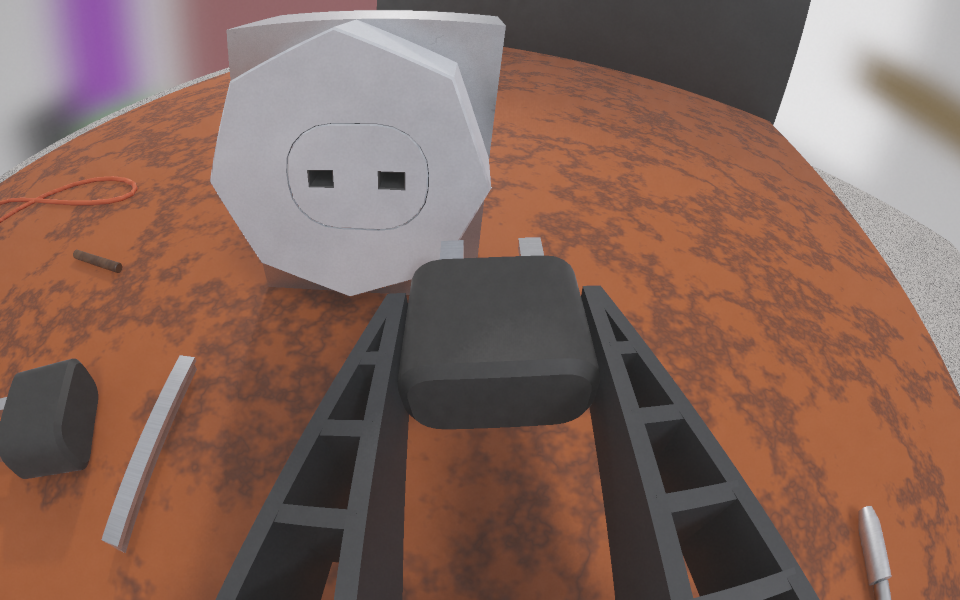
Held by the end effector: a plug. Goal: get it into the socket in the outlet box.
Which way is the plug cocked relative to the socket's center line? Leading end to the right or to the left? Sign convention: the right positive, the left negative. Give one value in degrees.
-1

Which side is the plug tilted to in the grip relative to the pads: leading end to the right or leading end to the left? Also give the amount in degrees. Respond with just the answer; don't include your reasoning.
0°

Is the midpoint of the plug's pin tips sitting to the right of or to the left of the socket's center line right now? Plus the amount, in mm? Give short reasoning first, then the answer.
Leading end at (490, 243), socket at (355, 179)
Gap along the axis ≈ 11.7 mm
Pushed straight in, it lands at (489, 222)
Its miss has a component of 141.2 px to the right
Scale that way ≈ 3.31 px/mm
Offset = 141.2 / 3.31 = 42.7 mm
Final answer: Right, 42.7 mm

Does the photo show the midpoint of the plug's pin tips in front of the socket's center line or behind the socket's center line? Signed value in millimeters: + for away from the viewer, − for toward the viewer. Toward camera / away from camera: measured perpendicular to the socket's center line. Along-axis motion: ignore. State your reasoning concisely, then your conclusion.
Leading end at (490, 243), socket at (355, 179)
Gap along the axis ≈ 11.7 mm
Pushed straight in, it lands at (489, 222)
Its miss has a component of 18.2 px away from the viewer
Scale that way ≈ 2.91 px/mm
Offset = 18.2 / 2.91 = 6.3 mm
Final answer: 6.3

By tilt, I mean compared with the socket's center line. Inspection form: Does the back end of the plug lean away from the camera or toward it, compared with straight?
The back end leans 3° away from the camera.

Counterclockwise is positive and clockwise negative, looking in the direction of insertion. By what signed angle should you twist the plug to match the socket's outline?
-8°

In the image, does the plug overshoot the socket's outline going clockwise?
No.

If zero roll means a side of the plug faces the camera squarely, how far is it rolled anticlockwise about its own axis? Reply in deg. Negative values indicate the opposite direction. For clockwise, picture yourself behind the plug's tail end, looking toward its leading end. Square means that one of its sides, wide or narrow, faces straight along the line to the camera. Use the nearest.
-1
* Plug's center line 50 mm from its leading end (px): (499, 388)
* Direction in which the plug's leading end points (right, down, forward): [-0.03, -0.70, 0.72]
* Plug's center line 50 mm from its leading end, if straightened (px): (500, 381)
